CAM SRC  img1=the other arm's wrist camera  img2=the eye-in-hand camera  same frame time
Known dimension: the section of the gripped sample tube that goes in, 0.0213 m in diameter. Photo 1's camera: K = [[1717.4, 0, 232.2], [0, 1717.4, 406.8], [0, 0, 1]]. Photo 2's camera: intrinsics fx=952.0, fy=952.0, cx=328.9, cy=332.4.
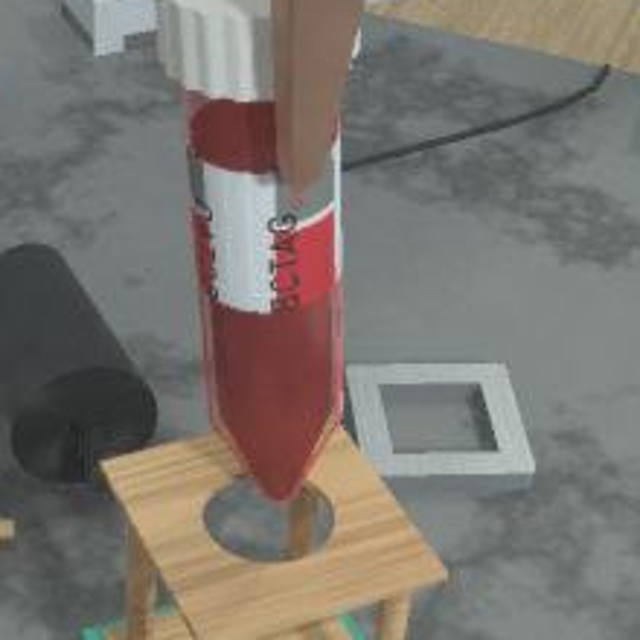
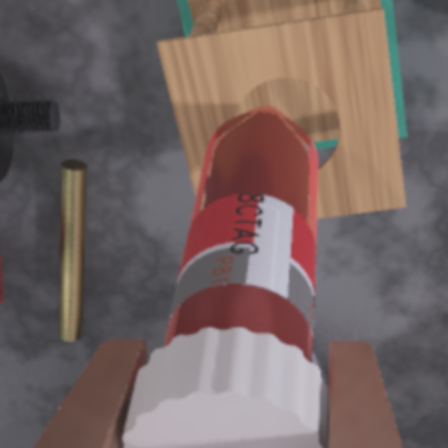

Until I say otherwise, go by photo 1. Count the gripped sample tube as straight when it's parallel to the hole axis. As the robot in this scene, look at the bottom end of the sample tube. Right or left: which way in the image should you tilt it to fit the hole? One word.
left
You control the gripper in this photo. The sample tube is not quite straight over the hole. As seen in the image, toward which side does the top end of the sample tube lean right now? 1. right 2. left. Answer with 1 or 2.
2
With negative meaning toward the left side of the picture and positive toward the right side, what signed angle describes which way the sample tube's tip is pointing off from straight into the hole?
+5°
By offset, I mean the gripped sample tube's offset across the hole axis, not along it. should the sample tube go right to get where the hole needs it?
no
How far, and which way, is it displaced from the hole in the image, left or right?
1.5 mm right
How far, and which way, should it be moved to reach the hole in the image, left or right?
1.5 mm left
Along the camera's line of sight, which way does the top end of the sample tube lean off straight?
Toward the camera
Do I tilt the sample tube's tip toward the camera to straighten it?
Yes.
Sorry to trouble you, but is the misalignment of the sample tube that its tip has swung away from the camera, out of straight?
Yes
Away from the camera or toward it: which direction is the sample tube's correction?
Toward the camera.
